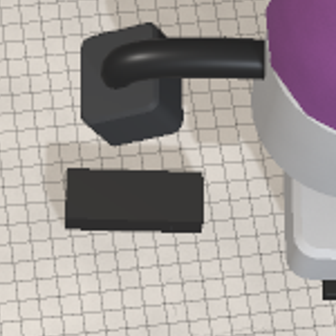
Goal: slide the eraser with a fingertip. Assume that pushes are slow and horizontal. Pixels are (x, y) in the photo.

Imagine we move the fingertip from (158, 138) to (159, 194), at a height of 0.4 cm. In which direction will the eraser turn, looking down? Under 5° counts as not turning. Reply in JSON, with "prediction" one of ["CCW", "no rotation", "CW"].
{"prediction": "CW"}
